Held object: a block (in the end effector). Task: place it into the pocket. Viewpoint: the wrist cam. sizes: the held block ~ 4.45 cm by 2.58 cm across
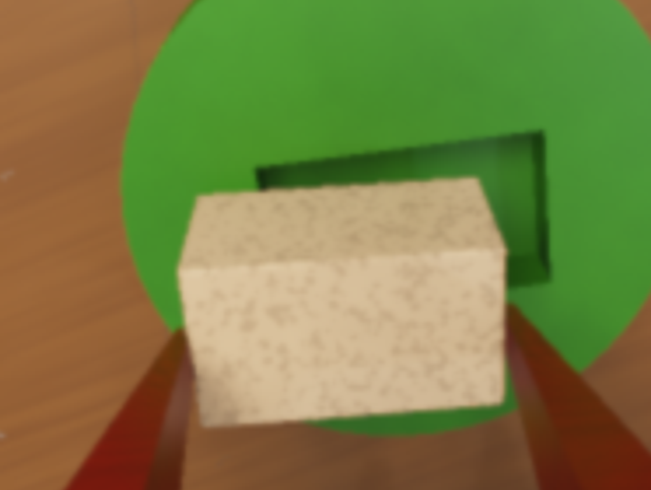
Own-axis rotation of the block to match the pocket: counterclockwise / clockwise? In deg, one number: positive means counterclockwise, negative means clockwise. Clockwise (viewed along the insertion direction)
+4

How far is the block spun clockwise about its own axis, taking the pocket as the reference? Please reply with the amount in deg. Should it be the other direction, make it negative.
+4

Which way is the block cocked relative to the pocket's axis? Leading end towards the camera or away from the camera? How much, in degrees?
1 degree away

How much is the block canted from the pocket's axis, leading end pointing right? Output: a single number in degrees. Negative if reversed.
0

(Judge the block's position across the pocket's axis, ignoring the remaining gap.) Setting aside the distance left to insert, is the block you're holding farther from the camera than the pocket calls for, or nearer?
Farther

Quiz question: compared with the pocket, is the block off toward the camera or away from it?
Away from it
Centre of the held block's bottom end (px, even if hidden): (343, 257)
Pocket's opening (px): (409, 228)
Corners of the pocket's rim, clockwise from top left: (253, 167), (544, 129), (551, 283), (282, 320)
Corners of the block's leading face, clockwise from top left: (201, 197), (473, 179), (473, 313), (220, 331)
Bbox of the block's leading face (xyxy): [201, 179, 473, 331]
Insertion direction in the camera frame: [-0.10, -0.45, 0.89]
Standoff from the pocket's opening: 2.9 mm
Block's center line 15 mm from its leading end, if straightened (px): (346, 302)
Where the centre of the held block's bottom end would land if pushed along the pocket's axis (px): (343, 250)
